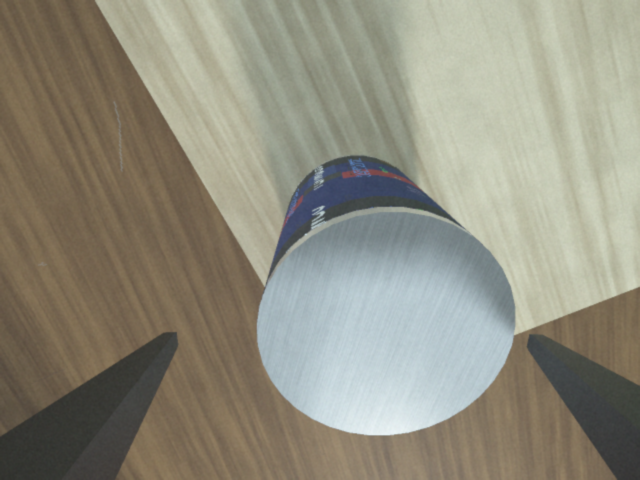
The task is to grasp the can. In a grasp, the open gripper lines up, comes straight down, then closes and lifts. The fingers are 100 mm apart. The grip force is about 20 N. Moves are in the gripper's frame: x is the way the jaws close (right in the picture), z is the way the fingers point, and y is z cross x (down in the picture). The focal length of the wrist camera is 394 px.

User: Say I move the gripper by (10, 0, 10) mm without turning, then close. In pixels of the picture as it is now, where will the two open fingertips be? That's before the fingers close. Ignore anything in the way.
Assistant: (221, 320) and (543, 322)

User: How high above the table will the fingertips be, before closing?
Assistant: 101 mm

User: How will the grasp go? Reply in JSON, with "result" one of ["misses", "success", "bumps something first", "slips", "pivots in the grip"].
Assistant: {"result": "success"}

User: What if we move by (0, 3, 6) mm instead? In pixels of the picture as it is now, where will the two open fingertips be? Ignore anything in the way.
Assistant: (185, 334) and (516, 336)

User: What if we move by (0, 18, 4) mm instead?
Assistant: (188, 382) and (511, 383)

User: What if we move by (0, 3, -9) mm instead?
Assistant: (168, 366) and (541, 368)

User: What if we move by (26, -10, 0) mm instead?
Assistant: (267, 309) and (627, 311)

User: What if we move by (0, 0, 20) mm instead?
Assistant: (198, 303) and (498, 305)

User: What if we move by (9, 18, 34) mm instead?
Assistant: (236, 327) and (498, 328)

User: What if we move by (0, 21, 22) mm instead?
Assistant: (205, 353) and (486, 354)
